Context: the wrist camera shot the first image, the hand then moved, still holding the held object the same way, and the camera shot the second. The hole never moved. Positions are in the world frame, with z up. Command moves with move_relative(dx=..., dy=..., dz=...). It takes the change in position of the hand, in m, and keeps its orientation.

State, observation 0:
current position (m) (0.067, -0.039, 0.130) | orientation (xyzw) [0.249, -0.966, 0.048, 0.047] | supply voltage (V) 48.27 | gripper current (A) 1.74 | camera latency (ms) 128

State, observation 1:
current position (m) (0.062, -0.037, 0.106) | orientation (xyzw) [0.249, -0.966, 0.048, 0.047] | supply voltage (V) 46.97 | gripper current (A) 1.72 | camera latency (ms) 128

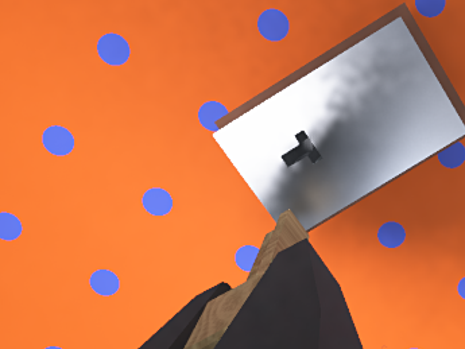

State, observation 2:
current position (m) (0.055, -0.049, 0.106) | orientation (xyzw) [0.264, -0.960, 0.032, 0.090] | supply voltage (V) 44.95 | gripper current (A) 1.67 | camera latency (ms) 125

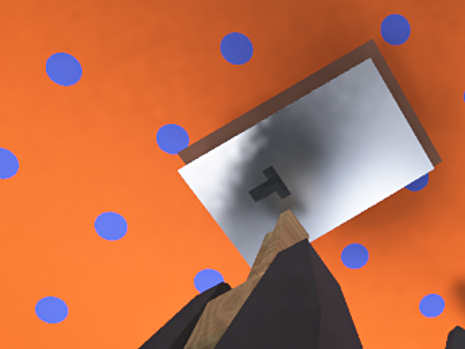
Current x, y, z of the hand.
(0.055, -0.049, 0.106)
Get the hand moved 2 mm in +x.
move_relative(dx=0.002, dy=0.000, dz=0.000)
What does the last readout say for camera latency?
125 ms
